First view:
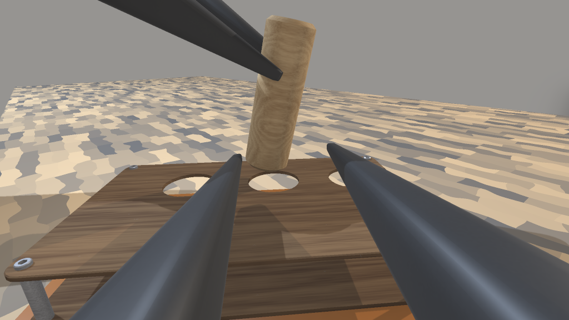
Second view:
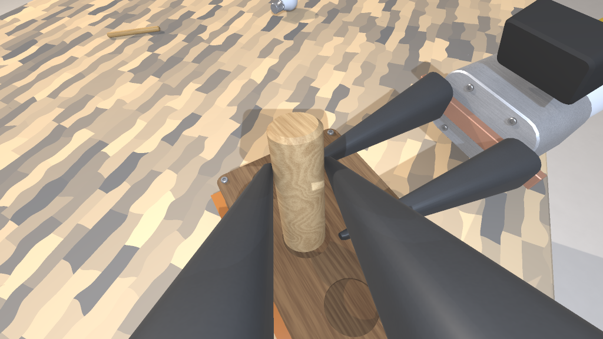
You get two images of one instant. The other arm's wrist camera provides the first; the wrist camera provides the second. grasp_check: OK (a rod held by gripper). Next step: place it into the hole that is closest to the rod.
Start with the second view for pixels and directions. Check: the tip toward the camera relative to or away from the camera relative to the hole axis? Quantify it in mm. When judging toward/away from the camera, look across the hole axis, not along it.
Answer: toward, 5 mm

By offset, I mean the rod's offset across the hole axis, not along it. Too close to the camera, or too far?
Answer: Too close.

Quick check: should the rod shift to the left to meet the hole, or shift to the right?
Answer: It should shift to the right.

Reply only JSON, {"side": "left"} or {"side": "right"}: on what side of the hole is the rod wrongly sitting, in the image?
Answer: {"side": "left"}

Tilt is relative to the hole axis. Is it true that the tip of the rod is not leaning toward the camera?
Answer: No

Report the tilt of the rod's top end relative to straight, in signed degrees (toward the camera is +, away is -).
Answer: -12°
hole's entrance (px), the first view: [273, 180]
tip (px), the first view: [265, 163]
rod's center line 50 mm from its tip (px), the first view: [282, 72]
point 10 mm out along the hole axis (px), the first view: [273, 163]
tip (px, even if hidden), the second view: [304, 236]
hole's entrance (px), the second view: [306, 235]
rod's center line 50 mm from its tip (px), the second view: [298, 168]
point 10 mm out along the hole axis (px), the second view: [306, 227]
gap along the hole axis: 9 mm
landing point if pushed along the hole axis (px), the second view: [305, 243]
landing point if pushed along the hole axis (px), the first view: [266, 178]

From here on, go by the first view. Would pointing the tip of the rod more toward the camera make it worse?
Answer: No

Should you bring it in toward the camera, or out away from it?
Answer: In toward the camera

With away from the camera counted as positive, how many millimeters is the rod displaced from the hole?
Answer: 3 mm
